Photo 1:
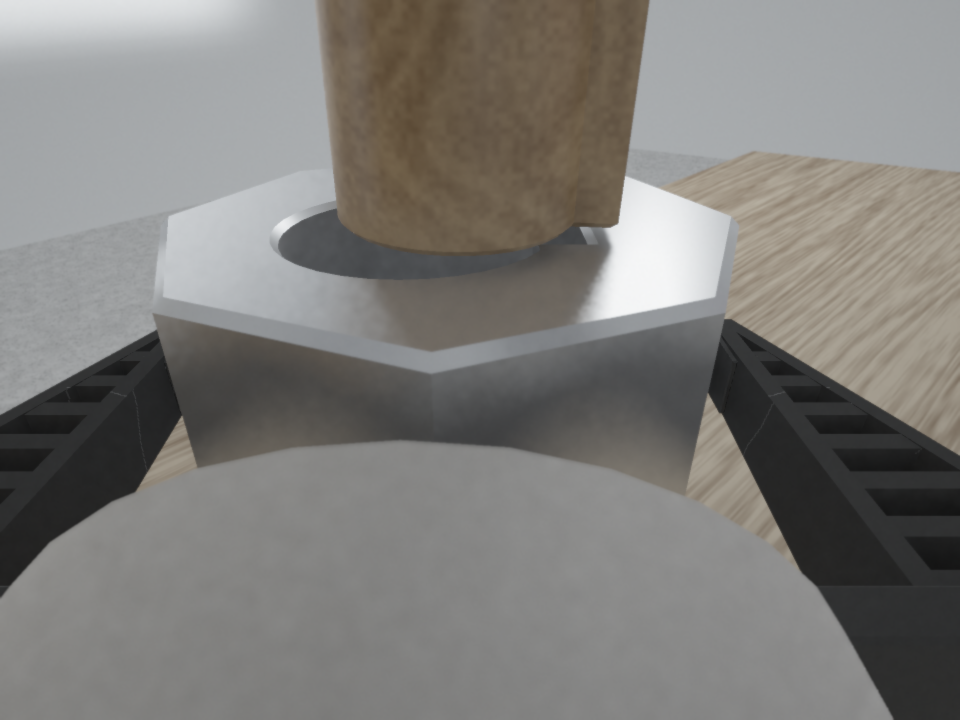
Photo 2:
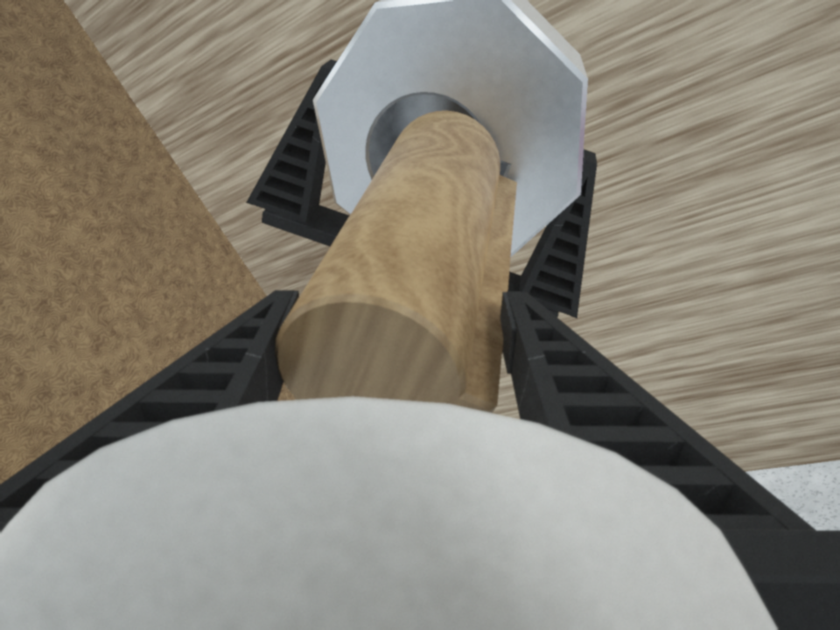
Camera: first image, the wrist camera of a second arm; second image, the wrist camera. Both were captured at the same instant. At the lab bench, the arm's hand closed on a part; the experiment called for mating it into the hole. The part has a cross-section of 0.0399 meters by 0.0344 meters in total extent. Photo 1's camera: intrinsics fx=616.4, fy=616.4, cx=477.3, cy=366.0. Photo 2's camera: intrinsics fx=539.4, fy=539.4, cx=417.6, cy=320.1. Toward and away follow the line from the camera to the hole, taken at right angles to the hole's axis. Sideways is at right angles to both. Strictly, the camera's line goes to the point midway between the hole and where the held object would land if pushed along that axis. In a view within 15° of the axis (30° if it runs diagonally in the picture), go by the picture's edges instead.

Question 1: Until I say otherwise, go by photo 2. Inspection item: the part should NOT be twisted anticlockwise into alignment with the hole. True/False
False
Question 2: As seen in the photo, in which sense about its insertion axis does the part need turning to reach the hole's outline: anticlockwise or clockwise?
anticlockwise
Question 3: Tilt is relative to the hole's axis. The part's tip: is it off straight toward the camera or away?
Toward, by 2°.
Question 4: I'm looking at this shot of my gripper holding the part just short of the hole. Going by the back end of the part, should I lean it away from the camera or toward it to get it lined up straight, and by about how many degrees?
Toward the camera, 2°
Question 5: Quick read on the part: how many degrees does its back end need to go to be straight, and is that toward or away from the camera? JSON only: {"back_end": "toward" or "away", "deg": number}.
{"back_end": "toward", "deg": 2}
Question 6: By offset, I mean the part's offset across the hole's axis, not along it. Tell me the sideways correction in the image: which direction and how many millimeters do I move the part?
Left, 6.3 mm
